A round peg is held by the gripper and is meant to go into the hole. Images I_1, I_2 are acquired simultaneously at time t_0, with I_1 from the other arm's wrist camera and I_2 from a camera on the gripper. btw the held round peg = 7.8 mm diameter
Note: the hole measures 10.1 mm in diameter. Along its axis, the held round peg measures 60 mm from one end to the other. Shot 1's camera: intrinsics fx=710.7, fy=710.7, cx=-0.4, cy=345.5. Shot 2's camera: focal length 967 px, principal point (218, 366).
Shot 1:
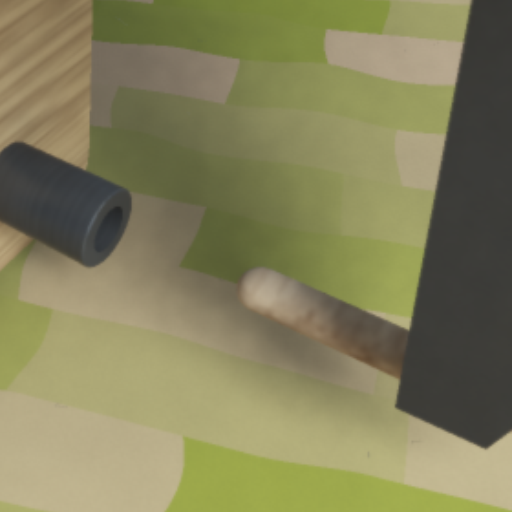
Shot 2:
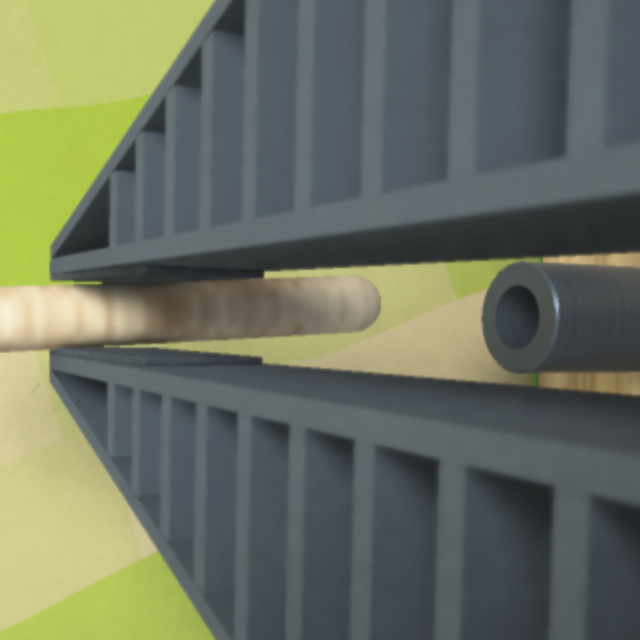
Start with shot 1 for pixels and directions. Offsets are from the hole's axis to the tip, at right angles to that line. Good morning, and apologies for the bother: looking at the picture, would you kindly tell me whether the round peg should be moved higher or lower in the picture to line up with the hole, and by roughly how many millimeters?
Lower, by 2 mm

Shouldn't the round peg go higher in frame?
No

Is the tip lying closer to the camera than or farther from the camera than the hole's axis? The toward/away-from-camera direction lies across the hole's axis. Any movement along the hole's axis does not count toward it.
closer

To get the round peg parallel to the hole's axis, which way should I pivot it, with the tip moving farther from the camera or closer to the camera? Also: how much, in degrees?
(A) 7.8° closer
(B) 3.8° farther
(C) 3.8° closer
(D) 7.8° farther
B
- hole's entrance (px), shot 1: (108, 229)
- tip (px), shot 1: (239, 279)
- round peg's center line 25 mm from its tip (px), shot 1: (380, 344)
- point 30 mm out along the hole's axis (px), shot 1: (243, 295)
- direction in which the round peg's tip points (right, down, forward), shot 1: [-0.80, -0.46, 0.38]
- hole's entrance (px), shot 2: (516, 317)
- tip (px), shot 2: (376, 303)
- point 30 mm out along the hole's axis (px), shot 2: (350, 314)
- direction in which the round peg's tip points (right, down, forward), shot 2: [0.93, -0.06, 0.37]
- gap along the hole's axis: 29 mm
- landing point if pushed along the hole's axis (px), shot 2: (539, 307)
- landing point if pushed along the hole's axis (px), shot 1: (105, 215)
